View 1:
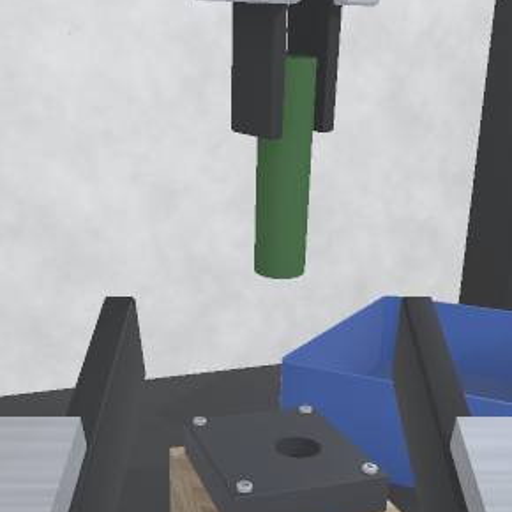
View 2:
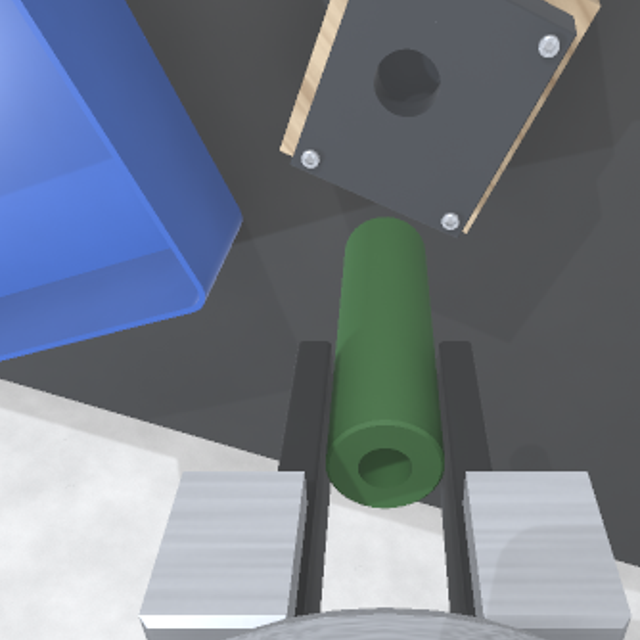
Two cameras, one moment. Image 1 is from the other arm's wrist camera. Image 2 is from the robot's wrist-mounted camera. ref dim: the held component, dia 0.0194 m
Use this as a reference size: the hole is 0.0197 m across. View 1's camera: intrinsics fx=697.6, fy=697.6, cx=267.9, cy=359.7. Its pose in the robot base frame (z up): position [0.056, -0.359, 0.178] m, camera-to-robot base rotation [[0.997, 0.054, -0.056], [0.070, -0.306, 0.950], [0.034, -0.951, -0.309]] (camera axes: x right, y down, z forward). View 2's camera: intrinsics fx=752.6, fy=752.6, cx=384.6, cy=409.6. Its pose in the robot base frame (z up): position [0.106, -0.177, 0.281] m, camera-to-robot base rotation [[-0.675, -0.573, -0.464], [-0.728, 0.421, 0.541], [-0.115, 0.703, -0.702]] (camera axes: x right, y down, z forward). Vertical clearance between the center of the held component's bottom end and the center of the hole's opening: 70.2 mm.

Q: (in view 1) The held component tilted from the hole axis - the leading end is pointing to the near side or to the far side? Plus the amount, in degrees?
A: 9° to the far side
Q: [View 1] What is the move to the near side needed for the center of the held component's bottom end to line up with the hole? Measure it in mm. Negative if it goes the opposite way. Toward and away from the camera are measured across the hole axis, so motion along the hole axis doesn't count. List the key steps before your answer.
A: View 1: leading end at (279, 270), hole at (297, 447)
View 2: leading end at (385, 255), hole at (406, 84)
Let g be the gap along the axis, d the offset away from view 1's camera, and s the offset to the right in view 1
s ≈ -10.3 mm
In view 1 it looks 66.8 mm out along the axis: 0.91 g + 0.42 d + 0.01 s = 66.8
In view 2 it looks 37.7 mm out along the axis: 0.38 g + 0.77 d - 0.51 s = 37.7
Solving: g = 70.0 mm, d = 7.6 mm
Answer: 7.6
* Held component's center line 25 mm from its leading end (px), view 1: (282, 205)
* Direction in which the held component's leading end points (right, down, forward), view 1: [-0.03, 0.89, 0.46]
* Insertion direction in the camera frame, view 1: [-0.03, 0.95, 0.31]
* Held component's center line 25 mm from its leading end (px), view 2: (385, 308)
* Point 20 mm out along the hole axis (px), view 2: (400, 113)
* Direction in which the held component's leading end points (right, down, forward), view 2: [0.00, -0.62, 0.78]
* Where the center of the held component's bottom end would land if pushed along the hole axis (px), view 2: (411, 126)
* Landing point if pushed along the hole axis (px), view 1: (272, 437)
